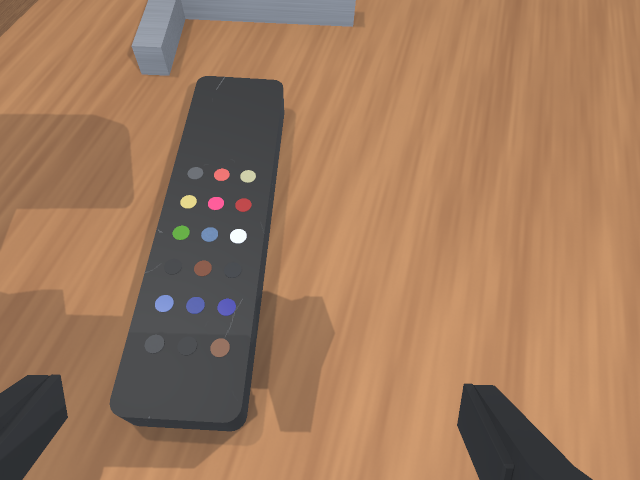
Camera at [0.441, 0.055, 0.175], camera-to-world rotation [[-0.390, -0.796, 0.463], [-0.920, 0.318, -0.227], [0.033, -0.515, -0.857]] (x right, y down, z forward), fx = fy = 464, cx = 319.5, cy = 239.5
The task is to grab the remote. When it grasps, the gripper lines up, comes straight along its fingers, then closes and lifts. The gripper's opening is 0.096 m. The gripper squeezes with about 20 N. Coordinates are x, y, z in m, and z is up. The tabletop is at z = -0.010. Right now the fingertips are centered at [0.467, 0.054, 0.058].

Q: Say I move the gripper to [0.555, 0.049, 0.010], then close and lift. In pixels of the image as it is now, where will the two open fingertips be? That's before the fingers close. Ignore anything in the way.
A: [98, 218] and [327, 225]

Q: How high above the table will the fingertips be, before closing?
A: 0.020 m

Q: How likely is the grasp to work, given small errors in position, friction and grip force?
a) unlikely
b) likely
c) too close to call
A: b
